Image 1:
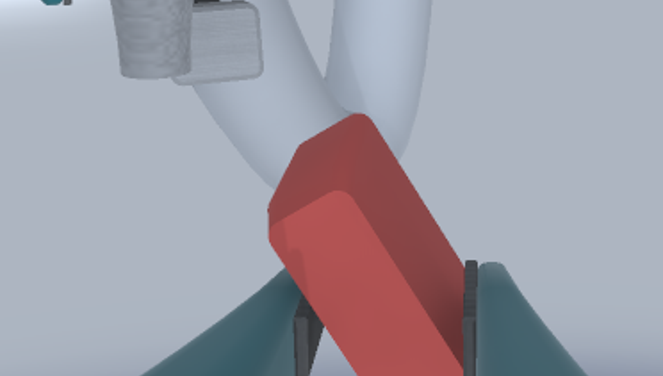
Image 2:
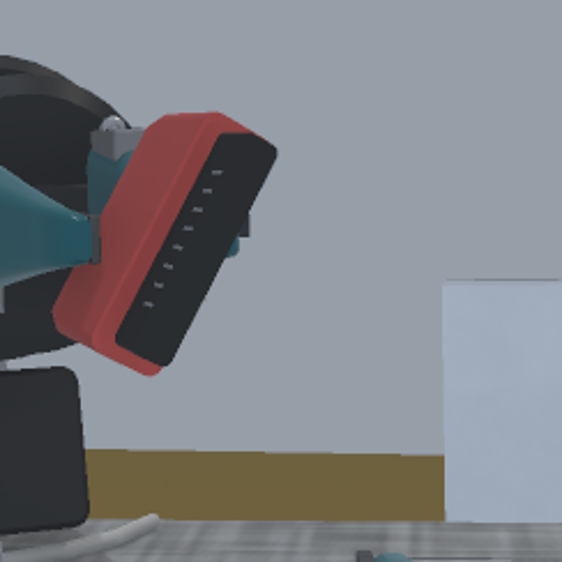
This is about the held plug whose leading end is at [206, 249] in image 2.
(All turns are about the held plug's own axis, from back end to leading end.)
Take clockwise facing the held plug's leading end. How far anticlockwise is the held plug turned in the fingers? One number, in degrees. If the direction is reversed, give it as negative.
-30

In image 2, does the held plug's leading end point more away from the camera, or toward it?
Toward

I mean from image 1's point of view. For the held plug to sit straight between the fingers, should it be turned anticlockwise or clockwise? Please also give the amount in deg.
30° clockwise
